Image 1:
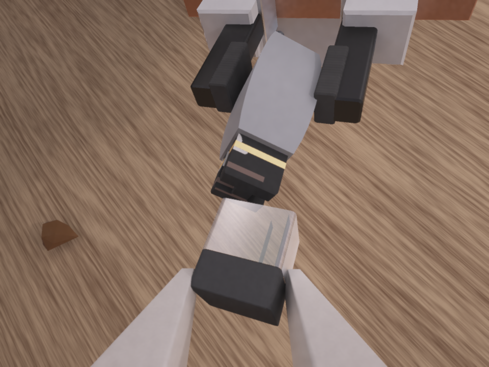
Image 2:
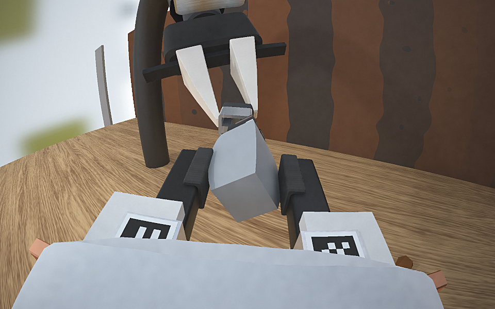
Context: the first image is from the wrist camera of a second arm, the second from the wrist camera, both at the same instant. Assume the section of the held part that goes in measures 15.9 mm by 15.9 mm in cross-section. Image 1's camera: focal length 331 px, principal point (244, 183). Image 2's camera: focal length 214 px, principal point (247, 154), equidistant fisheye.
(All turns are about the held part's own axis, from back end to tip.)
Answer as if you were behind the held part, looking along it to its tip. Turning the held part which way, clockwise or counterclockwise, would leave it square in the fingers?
Clockwise

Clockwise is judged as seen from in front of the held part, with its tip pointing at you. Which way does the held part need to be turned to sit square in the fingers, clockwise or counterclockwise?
Counterclockwise

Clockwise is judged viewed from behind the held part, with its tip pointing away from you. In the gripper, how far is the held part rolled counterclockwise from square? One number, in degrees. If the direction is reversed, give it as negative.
31
